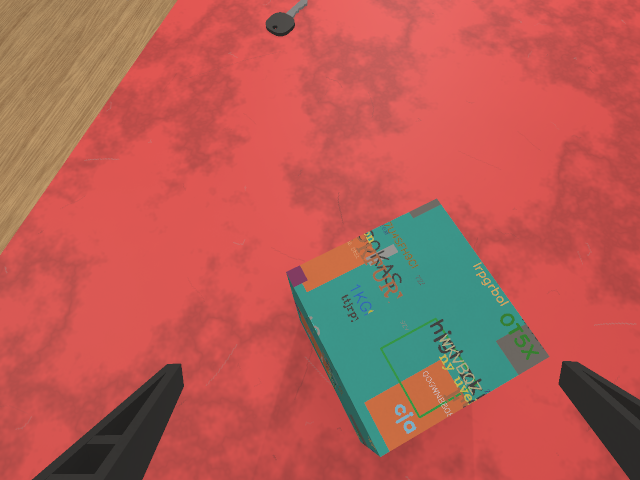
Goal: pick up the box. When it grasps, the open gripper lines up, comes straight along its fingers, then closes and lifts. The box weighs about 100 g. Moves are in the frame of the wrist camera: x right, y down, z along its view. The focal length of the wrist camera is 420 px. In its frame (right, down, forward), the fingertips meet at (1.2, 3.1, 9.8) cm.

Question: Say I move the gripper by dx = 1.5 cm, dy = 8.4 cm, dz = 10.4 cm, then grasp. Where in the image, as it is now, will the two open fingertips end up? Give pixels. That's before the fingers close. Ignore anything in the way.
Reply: (283, 478) and (466, 478)

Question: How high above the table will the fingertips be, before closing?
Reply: 0.6 cm

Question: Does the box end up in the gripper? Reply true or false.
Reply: false

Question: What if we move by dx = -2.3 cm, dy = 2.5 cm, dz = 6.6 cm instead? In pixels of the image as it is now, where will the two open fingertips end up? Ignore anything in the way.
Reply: (178, 384) and (403, 383)

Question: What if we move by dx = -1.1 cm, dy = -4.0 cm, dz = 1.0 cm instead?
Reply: (152, 206) and (494, 202)
